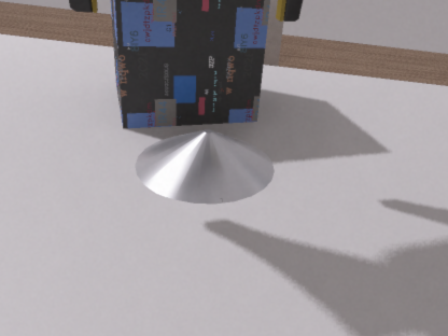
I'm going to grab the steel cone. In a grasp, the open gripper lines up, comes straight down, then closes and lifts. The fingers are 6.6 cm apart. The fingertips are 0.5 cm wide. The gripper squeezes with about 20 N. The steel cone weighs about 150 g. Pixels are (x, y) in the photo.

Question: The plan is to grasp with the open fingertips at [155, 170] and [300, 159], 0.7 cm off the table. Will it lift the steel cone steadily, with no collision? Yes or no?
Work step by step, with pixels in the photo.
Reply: Way in: clear.
The fingers overlap it by 0.4 cm from their tips.
They meet a corner or a slope.
That's too steep for friction to hold.
Answer: No
